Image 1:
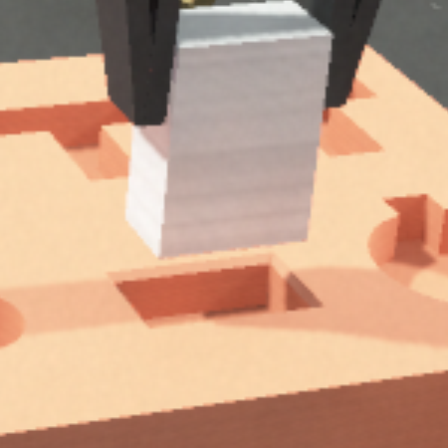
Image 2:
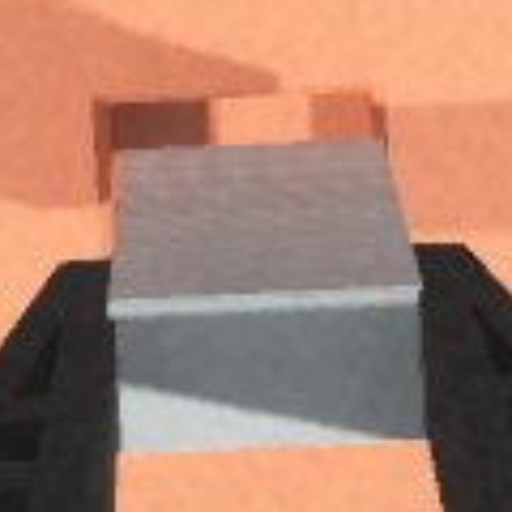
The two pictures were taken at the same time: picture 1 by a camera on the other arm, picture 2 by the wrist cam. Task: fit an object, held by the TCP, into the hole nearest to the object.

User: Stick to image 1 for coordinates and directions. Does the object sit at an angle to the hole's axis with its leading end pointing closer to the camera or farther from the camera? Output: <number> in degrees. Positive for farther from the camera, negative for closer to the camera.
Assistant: 0.2
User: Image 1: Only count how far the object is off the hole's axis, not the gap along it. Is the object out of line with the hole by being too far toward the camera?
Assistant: Yes
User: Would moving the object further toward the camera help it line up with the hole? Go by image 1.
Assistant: No
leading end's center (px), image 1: (215, 231)
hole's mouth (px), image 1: (213, 289)
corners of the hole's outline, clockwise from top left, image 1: (114, 275), (270, 256), (314, 303), (153, 324)
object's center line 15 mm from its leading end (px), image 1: (226, 124)
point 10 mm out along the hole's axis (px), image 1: (221, 220)
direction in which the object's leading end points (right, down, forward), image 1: [-0.05, 0.92, 0.38]
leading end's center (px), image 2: (255, 207)
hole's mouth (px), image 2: (242, 174)
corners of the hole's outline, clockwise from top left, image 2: (104, 107), (373, 94), (379, 239), (113, 252)
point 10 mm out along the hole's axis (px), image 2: (245, 219)
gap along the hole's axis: 8.7 mm
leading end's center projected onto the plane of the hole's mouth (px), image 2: (252, 168)
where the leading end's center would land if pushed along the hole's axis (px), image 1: (209, 291)
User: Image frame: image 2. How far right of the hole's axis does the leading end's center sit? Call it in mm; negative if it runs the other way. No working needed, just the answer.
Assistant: 0.9
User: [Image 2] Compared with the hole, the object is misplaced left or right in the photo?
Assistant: Right
